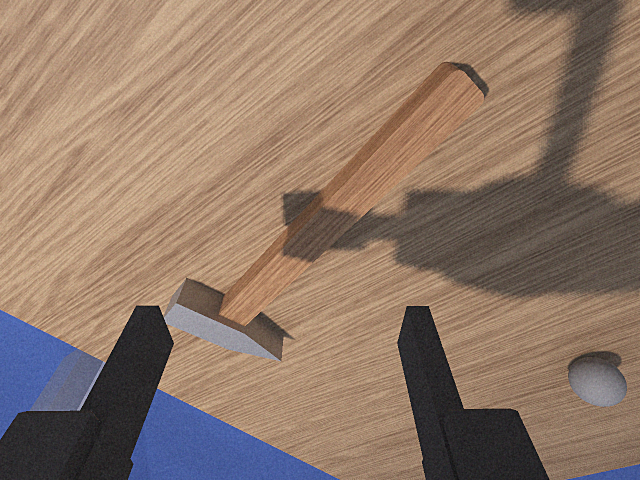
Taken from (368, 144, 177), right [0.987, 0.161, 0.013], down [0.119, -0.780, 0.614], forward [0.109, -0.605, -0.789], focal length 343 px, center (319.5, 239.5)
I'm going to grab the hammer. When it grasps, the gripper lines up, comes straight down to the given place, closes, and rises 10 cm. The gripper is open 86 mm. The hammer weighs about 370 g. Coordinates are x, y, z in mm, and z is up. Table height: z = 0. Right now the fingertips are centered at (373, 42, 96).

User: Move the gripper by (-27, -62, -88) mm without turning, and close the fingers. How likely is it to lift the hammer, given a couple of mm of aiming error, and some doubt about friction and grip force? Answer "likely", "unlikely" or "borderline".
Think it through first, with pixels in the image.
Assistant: Open fingertips: (180, 272) and (309, 273)
Their height above the table: 8 mm
Way in: clear.
The fingers overlap it by 10 mm from their tips.
Width at the pads: 33 mm
Once gripped, the pads press on it head-on.
Weight: about 370 g
Center of mass: (232, 310), 45 mm horizontally from the middle of where it's gripped
The pads can hold that.
Answer: likely
